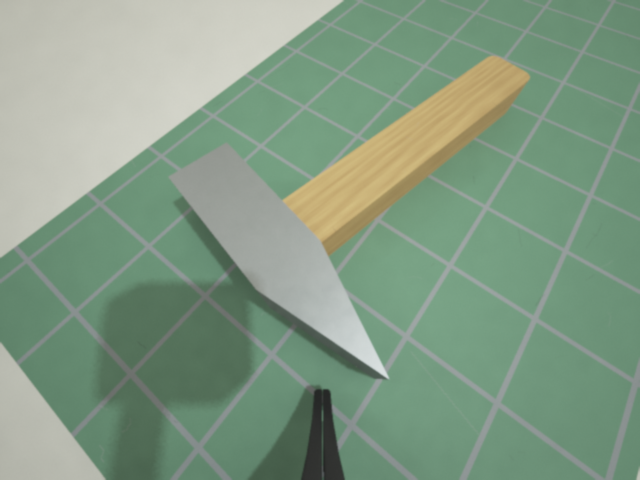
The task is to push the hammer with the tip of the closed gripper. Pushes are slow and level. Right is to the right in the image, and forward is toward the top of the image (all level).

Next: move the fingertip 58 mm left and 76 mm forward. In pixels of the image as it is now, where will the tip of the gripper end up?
(201, 214)

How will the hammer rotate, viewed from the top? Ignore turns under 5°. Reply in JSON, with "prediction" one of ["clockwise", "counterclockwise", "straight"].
{"prediction": "straight"}

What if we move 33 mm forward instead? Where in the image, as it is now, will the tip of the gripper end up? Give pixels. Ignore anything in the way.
(322, 303)

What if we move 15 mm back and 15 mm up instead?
(322, 455)
